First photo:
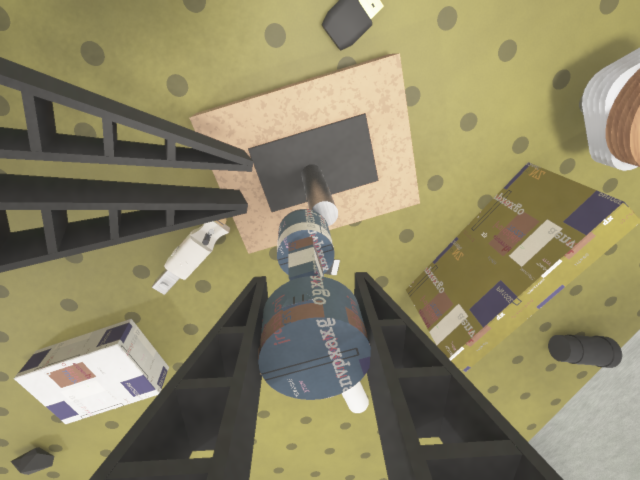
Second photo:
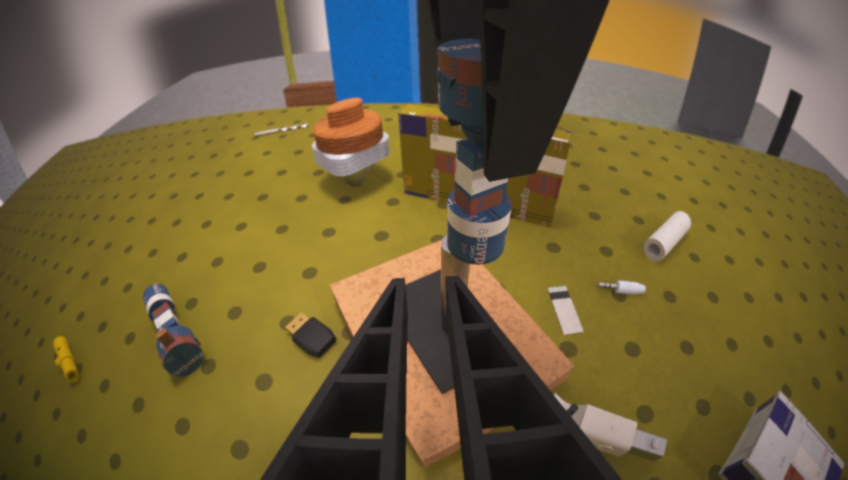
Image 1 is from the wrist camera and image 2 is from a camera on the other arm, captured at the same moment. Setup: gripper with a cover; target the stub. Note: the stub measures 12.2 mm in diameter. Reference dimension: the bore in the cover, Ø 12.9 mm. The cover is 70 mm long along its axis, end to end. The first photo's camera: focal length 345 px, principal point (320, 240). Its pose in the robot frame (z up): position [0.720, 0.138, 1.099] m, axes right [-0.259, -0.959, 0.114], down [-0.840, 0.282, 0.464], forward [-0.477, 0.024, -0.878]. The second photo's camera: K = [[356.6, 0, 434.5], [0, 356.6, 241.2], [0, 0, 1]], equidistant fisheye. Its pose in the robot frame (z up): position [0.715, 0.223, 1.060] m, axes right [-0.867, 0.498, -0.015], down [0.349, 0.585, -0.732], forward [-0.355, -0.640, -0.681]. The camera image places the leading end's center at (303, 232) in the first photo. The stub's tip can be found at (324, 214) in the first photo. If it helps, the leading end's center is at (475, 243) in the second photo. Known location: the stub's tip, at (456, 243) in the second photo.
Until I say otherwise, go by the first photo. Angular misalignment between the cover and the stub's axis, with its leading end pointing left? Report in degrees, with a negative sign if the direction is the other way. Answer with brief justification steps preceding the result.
Leading end at (303, 232)
50 mm back along its center line: (310, 307)
If it were straight, that would be at (316, 307)
The difference has a component of 5.1 px left
At about 3.42 px/mm, that's 5.1 / 3.42 = 1.5 mm
Its back end leans asin(1.5 / 50) = 2° that way, so its leading end points right
Final answer: -2
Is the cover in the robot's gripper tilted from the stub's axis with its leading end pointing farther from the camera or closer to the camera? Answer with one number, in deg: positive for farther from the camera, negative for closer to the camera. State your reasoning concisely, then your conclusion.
If it were straight, the cover would be seen about 27° from end-on
It's seen about 26° from end-on
Its back end leans 27 - 26 = 1° closer to the camera, so its leading end points farther from the camera
Final answer: +1
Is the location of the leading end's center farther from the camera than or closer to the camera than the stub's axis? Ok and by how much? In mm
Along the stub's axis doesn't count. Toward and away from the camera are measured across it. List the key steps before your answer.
The first photo: leading end at (303, 232), stub at (324, 214)
The second photo: leading end at (475, 243), stub at (456, 243)
Let g be the gap along the axis, d the offset away from the first photo's camera, and s the offset to the right in the first photo
s ≈ -10.3 mm
In the first photo it looks 4.4 mm out along the axis: 0.42 g + 0.91 d + 0.07 s = 4.4
In the second photo it looks 0.0 mm out along the axis: 0.73 g + 0.34 d + 0.59 s = 0.0
Solving: g = 7.3 mm, d = 2.3 mm
Final answer: farther, 2.3 mm
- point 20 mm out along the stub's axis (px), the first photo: (330, 235)
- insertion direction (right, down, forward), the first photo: [-0.11, -0.46, 0.88]
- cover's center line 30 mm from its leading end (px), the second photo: (481, 176)
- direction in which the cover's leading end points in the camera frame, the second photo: [0.01, 0.71, 0.70]
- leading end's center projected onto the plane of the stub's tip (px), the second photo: (474, 257)
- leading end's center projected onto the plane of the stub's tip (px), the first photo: (302, 224)
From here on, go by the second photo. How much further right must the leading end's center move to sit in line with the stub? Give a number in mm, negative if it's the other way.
-7.5
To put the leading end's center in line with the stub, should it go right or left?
left
